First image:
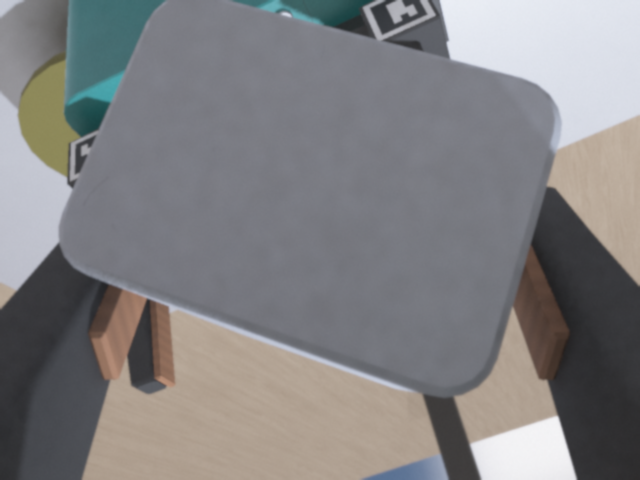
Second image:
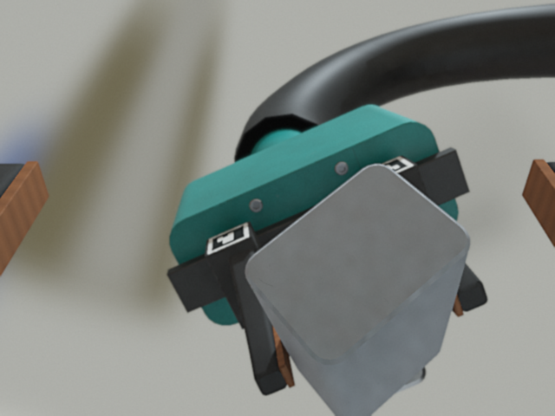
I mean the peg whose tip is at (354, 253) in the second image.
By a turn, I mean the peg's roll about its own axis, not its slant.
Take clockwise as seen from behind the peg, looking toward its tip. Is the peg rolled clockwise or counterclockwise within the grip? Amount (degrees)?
clockwise, 19 degrees

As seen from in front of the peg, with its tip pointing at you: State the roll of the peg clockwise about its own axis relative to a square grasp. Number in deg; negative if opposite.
-19

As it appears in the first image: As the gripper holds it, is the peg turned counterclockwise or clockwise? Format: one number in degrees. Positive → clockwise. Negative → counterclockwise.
+19

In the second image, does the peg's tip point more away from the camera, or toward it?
toward
